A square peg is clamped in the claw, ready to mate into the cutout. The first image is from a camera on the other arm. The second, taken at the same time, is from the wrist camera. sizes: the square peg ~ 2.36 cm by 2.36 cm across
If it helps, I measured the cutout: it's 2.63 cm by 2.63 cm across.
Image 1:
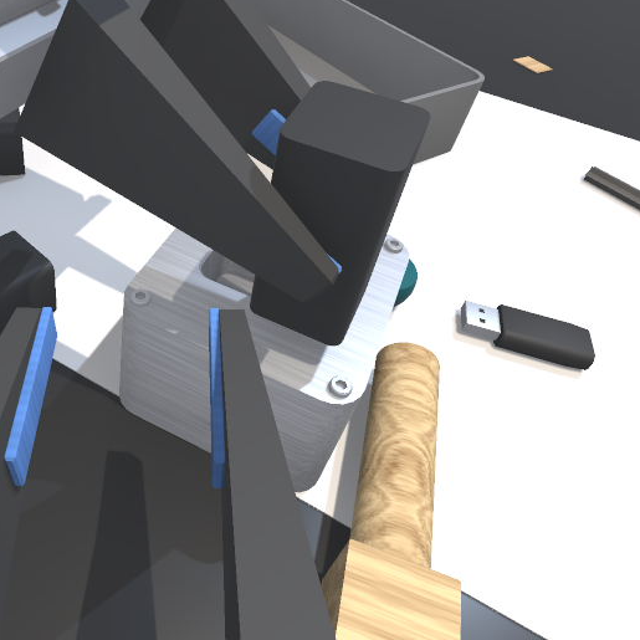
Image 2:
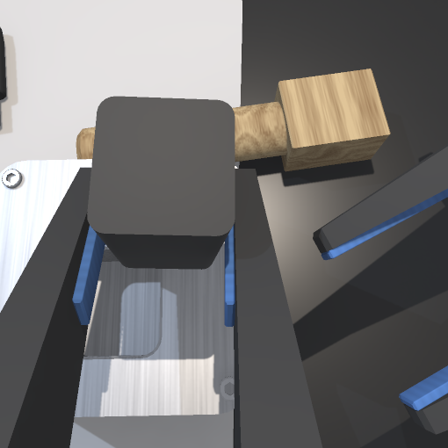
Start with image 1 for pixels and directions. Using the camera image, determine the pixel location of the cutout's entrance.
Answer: (257, 261)

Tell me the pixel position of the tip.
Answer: (308, 296)

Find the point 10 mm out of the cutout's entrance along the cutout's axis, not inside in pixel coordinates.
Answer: (263, 235)

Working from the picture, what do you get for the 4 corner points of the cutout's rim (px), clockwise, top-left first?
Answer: (233, 220), (314, 252), (284, 309), (196, 271)

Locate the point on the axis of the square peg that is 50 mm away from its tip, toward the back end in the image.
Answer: (356, 124)

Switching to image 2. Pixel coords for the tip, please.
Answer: (168, 220)

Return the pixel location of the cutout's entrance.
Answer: (108, 300)

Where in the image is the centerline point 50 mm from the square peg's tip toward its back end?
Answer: (164, 164)

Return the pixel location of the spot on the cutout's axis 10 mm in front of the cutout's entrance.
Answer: (100, 296)

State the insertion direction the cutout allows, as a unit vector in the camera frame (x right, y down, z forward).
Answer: [0.01, 0.38, 0.92]

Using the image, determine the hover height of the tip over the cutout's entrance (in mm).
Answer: 10.1 mm

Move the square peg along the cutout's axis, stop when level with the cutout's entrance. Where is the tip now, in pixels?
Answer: (171, 229)

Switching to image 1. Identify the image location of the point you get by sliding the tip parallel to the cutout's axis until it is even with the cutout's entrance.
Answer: (299, 323)

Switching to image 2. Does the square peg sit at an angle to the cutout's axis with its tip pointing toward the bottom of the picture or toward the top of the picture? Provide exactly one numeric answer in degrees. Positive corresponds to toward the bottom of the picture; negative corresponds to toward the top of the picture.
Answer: -2

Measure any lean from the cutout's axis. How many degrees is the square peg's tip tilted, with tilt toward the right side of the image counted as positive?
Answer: -4°

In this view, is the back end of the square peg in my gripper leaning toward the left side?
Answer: No

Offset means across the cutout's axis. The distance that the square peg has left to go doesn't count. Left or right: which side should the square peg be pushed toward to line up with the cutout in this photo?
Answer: left

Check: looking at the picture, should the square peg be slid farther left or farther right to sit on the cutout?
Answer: Farther left

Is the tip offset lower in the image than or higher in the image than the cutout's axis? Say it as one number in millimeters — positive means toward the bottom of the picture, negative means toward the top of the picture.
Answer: -18.4

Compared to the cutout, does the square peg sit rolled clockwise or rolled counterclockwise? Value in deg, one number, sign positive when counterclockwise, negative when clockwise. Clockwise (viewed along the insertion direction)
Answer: -2

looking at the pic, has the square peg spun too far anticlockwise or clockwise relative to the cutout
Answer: clockwise
